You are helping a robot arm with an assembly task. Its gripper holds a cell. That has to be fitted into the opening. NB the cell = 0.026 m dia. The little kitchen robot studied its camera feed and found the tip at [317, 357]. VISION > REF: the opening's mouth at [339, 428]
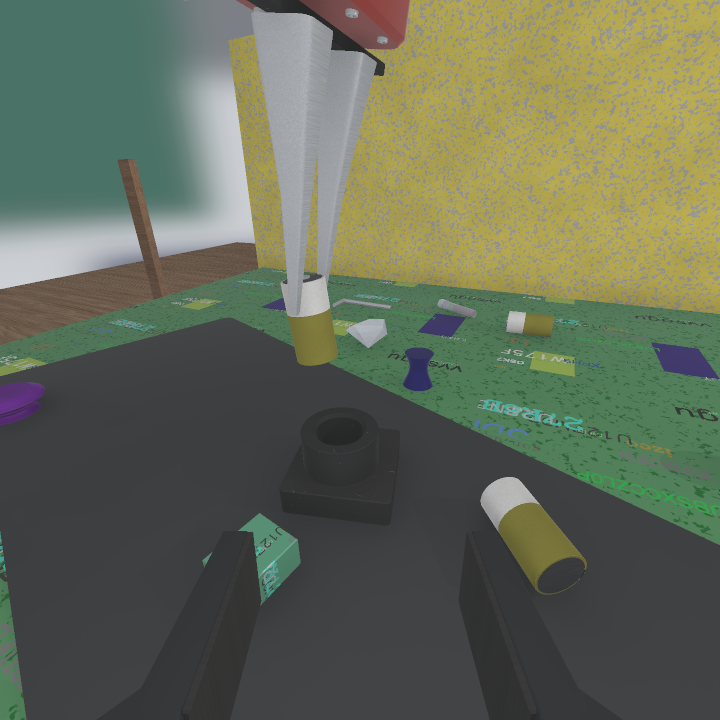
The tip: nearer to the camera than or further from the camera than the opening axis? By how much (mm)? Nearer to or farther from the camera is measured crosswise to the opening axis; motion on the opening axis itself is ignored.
further, 30.7 mm
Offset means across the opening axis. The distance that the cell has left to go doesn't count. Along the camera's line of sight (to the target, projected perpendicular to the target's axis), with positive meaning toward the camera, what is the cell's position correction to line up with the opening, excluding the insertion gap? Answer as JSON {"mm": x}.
{"mm": 30.7}
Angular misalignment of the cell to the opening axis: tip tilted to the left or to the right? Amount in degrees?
right, 6 deg
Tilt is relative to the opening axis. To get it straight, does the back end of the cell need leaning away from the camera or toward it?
Toward the camera
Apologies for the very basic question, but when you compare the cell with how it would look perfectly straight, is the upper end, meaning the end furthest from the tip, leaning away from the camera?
Yes
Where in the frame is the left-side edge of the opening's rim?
[315, 430]
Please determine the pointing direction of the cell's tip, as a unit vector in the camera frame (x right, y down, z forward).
[0.13, 0.91, 0.39]
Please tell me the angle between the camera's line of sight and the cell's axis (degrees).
69 deg
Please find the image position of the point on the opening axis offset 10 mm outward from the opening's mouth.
[338, 414]
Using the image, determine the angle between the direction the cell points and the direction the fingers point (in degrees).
16 deg
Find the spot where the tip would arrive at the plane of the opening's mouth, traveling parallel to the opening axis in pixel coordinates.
[321, 402]
